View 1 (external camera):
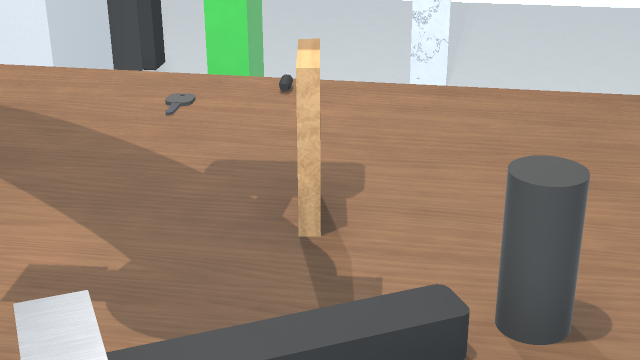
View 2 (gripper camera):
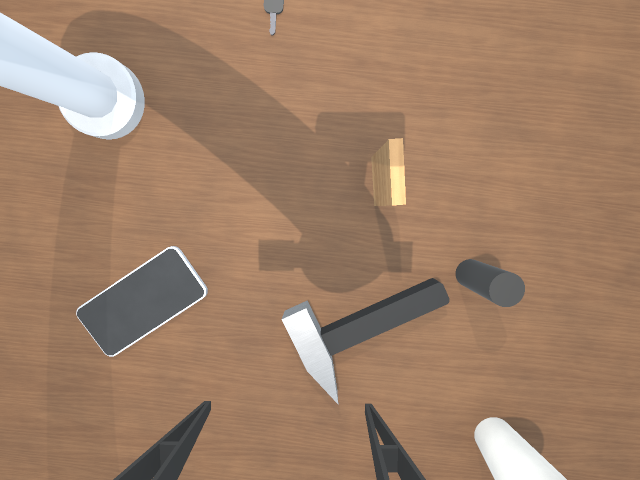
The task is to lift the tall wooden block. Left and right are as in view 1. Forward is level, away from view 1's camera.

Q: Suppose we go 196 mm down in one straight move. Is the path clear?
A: Yes.
